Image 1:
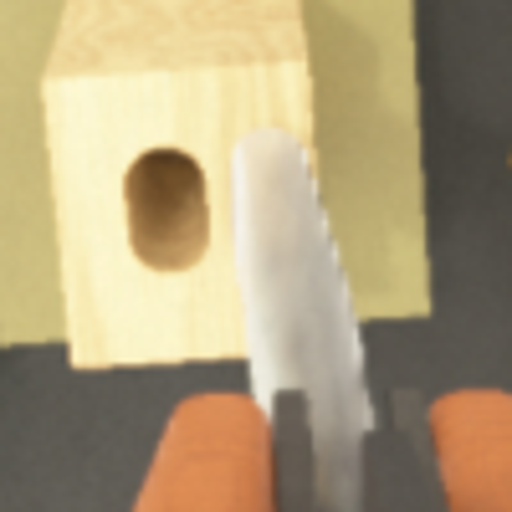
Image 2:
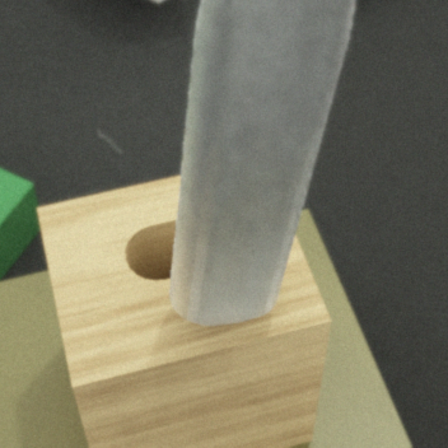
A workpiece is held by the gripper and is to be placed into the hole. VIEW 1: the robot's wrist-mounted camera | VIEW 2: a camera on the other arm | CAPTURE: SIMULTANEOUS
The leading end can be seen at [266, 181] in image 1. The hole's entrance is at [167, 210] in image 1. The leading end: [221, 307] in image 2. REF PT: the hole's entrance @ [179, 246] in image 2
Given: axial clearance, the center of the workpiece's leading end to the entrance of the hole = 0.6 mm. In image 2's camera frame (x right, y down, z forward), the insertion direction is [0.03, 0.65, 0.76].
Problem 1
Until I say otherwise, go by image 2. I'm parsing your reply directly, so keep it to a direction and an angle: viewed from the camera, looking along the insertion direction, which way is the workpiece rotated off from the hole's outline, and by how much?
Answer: clockwise 5.3°

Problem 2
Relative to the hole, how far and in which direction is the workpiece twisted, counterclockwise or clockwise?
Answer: It's twisted 5.3° clockwise.
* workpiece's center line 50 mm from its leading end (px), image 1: [302, 346]
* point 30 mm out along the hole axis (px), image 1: [156, 330]
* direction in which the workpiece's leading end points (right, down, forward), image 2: [-0.07, 0.64, 0.77]
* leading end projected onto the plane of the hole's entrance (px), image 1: [266, 179]

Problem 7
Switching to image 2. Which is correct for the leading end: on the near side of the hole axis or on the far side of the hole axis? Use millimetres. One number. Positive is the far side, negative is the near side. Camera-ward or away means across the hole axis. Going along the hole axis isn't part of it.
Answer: -10.4

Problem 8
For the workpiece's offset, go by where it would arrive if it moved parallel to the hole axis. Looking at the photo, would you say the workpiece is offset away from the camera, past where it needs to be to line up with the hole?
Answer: No

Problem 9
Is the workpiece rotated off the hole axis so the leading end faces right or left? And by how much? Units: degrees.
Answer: left, 5.7°
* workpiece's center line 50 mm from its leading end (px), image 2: [272, 35]

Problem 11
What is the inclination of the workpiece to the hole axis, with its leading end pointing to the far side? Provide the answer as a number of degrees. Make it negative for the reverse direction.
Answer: +1.4

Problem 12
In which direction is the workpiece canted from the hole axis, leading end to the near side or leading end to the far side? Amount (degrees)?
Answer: far side, 1.4°
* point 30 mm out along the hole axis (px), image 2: [168, 100]
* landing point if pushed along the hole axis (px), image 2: [221, 310]
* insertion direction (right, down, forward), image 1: [0.01, -0.22, 0.98]

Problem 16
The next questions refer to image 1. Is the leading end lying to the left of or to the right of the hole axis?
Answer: right

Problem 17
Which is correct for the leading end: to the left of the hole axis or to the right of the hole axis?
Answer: right

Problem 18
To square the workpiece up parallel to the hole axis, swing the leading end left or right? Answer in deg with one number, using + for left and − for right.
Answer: -2.1

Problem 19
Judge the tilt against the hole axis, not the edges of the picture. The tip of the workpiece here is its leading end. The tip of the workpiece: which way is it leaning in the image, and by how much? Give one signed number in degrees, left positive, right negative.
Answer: 2.1°
